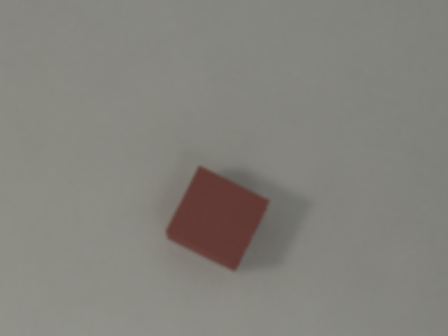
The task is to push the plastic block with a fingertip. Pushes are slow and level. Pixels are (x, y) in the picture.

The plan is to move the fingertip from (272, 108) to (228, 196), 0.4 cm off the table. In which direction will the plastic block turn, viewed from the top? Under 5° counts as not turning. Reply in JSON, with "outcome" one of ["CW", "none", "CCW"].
{"outcome": "none"}
